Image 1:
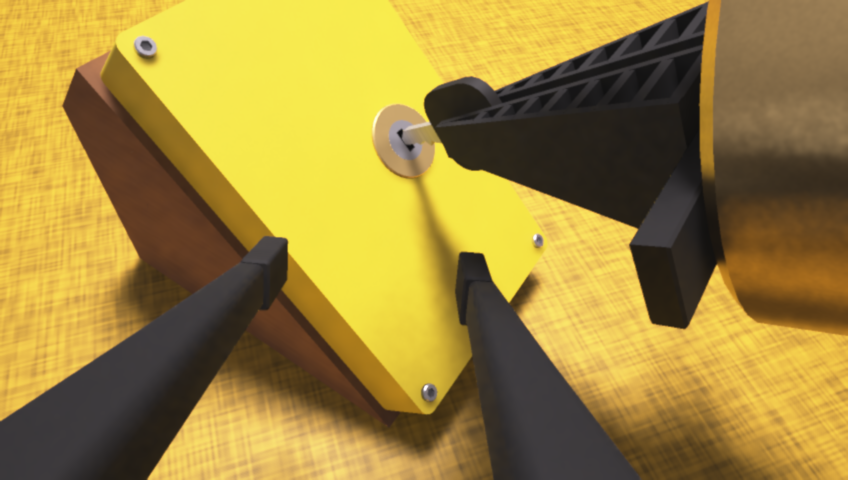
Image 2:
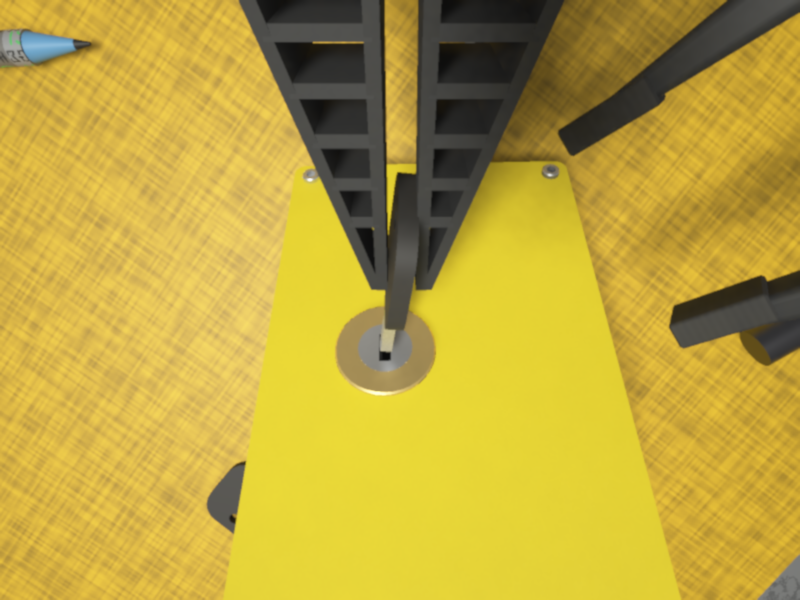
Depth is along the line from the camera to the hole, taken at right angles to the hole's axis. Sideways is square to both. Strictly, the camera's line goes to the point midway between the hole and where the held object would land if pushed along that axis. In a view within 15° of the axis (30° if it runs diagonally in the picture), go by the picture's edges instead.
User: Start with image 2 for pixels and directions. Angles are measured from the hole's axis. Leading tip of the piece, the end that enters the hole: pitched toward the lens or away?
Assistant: Toward the lens

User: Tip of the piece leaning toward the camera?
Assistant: Yes

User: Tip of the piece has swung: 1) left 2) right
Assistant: 1
